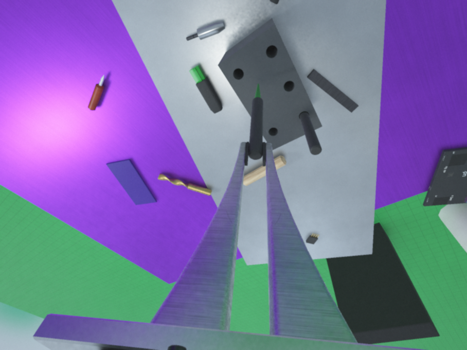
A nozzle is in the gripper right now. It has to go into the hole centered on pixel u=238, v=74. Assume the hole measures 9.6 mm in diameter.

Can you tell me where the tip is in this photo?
x=258, y=84

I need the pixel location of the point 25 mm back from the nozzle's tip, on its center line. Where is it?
x=257, y=98

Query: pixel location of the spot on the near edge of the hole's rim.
x=239, y=68

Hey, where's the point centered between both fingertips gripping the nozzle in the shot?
x=255, y=144

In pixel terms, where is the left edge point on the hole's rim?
x=233, y=73

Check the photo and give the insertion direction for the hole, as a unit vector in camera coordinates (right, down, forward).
[0.09, -0.62, 0.78]

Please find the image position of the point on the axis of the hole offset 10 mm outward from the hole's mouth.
x=237, y=77

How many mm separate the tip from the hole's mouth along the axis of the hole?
Unclear from this far: about 0 to 22 mm. A closer look would settle it.

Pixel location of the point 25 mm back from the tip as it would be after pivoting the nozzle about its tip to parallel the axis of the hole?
x=258, y=93

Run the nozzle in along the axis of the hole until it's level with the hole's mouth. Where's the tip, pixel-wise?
x=258, y=81

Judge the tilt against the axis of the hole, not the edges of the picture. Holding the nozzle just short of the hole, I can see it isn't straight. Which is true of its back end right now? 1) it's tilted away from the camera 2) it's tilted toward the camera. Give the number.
1

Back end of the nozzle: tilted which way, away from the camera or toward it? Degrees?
Away from the camera, 9°

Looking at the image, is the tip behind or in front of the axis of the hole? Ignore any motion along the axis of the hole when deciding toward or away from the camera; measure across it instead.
behind

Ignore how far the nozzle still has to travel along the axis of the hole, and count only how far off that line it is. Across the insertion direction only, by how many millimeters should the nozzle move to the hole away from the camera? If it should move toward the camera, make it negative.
-3.8 mm

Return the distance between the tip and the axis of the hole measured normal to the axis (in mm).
19.1 mm
